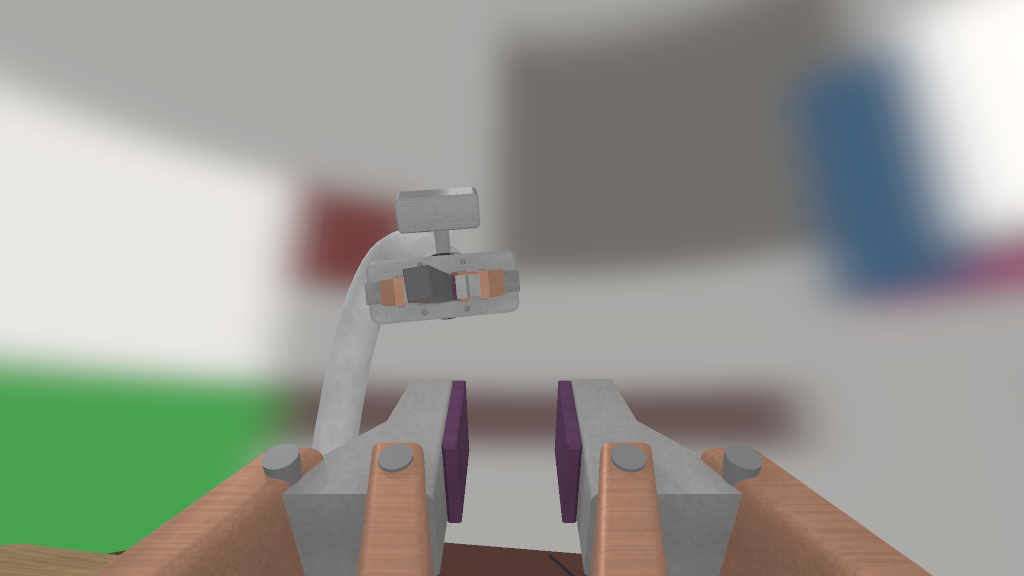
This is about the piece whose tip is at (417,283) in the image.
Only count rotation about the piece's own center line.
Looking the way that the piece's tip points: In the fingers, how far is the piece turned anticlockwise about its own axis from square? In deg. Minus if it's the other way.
-5
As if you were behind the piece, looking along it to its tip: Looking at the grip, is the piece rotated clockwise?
yes
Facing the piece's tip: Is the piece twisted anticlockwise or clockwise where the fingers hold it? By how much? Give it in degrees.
5° anticlockwise
